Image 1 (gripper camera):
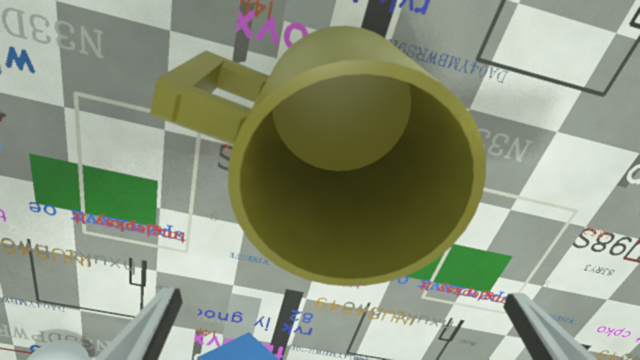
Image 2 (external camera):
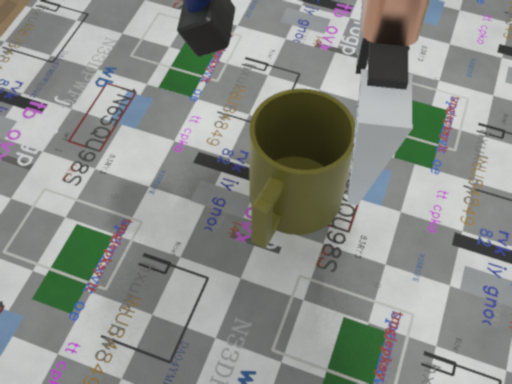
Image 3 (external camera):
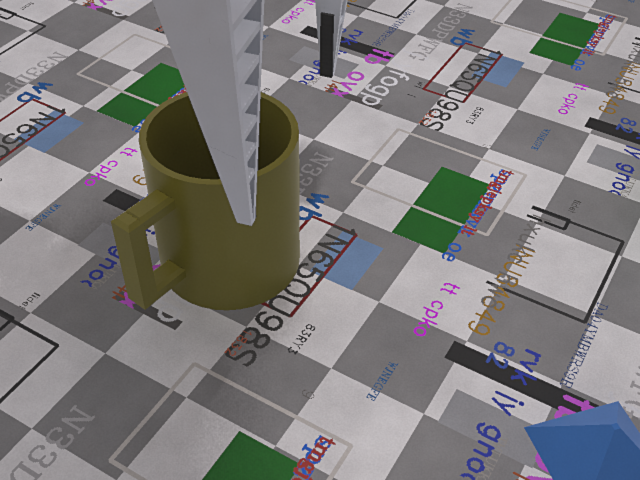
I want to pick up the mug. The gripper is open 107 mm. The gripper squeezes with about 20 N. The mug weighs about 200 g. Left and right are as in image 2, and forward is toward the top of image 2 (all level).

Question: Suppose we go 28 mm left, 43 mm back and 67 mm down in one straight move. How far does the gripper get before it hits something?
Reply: About 40 mm
